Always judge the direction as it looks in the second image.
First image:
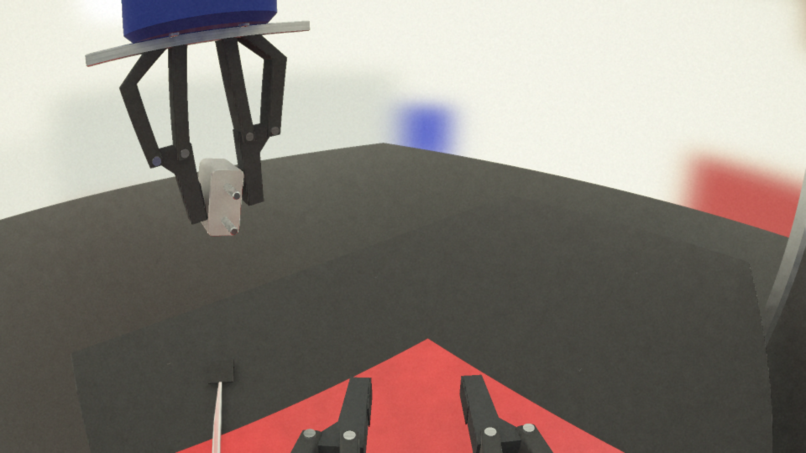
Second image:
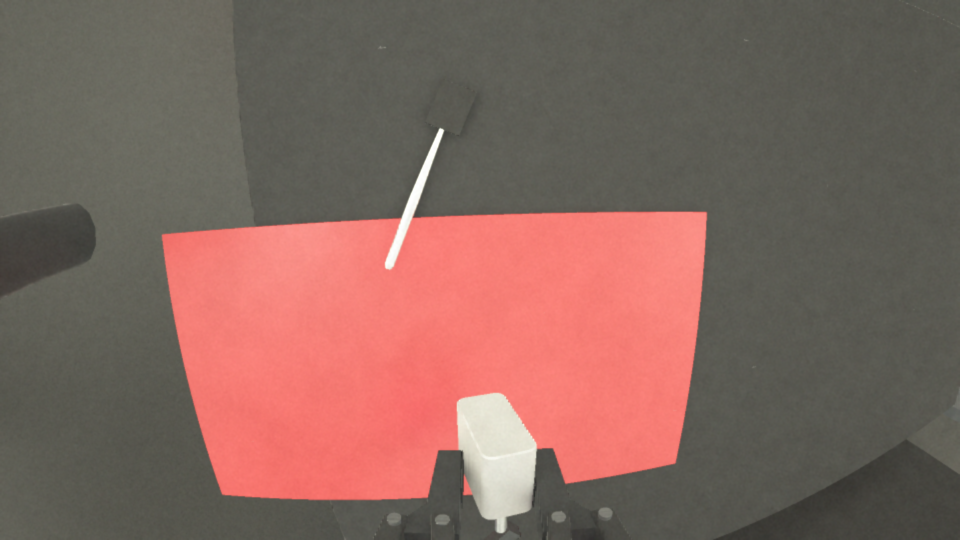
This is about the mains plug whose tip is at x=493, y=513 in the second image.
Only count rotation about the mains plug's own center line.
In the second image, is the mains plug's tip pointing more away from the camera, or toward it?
away

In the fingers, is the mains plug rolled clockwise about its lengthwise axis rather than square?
no

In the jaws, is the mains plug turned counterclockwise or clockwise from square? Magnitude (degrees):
16° counterclockwise
